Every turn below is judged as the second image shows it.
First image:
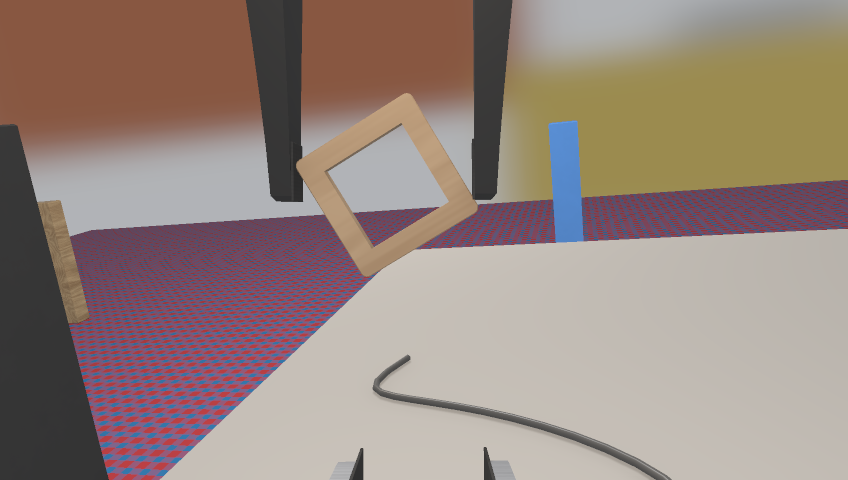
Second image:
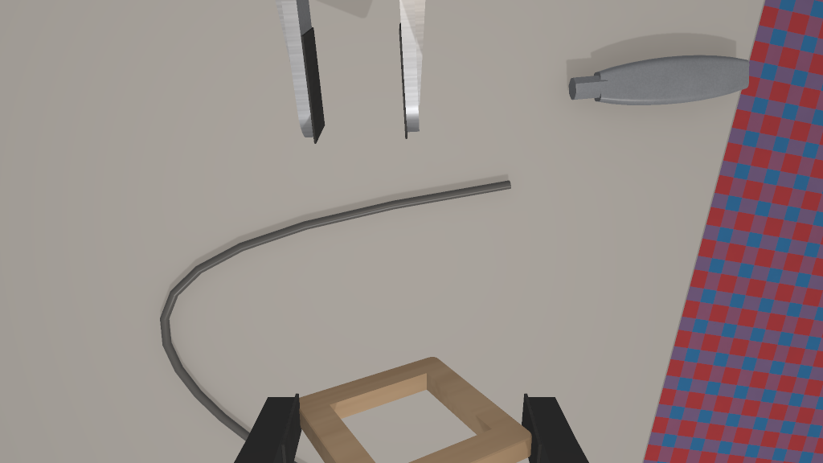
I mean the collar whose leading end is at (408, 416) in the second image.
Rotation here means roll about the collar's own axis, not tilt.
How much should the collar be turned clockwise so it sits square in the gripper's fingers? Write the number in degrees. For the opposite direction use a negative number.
31

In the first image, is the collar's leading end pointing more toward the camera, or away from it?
Toward

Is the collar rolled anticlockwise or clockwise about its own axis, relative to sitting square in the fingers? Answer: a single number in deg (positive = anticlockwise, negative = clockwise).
31
